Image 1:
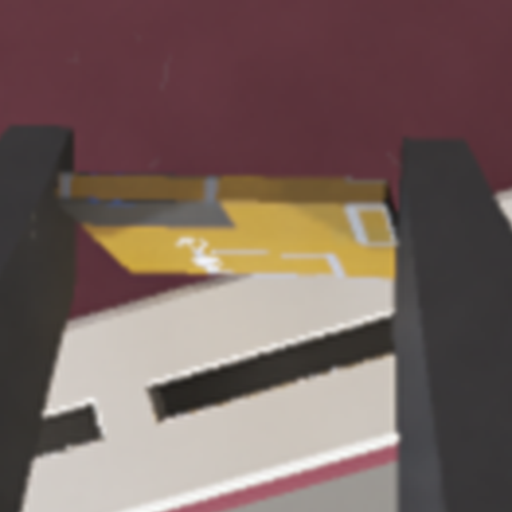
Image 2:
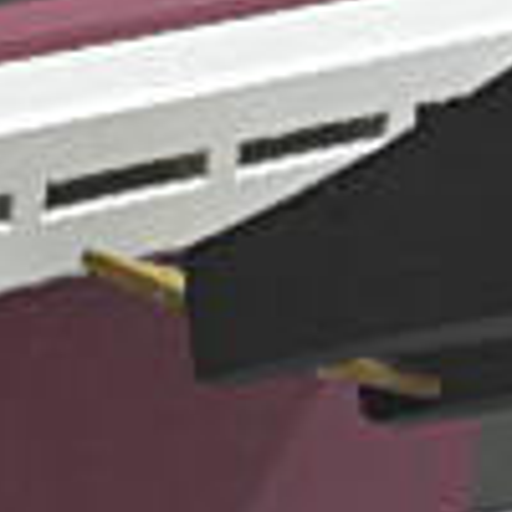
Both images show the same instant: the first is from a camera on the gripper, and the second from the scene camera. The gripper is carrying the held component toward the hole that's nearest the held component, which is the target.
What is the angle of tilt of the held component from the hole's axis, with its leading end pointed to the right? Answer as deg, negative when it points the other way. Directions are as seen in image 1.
+5

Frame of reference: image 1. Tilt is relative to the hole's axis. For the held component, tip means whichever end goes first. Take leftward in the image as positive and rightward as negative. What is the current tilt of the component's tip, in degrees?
-5°

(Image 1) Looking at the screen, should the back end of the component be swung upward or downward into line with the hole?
downward

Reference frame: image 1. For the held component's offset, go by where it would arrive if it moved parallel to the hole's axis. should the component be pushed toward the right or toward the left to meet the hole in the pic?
toward the right

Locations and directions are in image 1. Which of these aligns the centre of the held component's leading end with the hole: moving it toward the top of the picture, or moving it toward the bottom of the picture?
down

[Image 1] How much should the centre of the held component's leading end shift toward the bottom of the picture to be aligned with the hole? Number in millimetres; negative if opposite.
+8.7

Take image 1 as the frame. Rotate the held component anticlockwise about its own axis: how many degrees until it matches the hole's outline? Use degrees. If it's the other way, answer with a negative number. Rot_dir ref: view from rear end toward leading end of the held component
+19
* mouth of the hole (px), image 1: (289, 363)
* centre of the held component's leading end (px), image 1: (267, 263)
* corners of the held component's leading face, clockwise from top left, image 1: (132, 247), (407, 255), (406, 279), (130, 271)
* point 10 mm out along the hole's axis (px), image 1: (287, 363)
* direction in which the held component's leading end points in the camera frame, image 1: [0.17, 0.16, 0.97]
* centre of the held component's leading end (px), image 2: (144, 271)
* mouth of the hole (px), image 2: (128, 182)
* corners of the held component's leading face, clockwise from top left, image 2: (83, 246), (209, 277), (202, 296), (76, 265)
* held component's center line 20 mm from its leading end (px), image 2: (289, 336)
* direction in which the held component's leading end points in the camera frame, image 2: [-0.77, -0.25, 0.59]
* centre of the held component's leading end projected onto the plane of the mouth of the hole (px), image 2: (119, 264)
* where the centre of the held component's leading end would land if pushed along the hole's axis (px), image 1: (268, 265)

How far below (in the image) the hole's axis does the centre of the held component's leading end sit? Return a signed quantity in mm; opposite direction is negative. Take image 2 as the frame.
+8.6

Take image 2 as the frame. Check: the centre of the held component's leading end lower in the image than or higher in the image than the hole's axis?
lower
